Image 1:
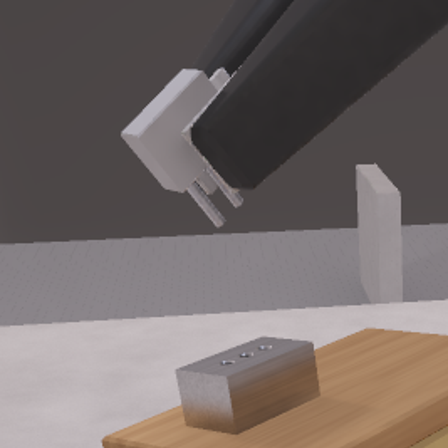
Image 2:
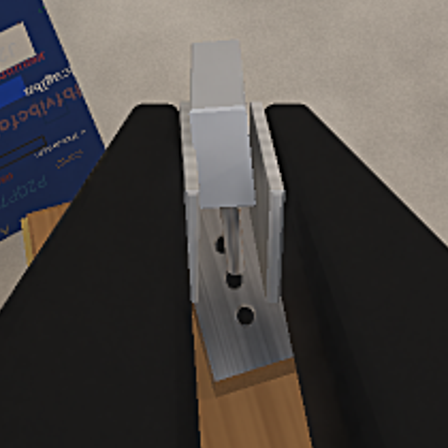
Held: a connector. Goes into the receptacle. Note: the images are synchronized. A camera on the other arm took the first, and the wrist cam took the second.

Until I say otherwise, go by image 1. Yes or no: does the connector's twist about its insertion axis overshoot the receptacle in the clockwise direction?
Yes
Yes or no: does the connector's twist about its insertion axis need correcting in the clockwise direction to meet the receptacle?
No
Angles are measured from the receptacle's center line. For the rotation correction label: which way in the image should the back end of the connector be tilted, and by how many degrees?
Right, 27°
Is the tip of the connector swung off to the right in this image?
Yes.
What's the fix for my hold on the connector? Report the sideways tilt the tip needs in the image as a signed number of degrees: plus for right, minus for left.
-27°
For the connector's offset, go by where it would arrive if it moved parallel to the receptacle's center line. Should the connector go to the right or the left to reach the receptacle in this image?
The left
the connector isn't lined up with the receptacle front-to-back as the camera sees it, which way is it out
back, away from the camera
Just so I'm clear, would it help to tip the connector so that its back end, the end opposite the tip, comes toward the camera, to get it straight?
No
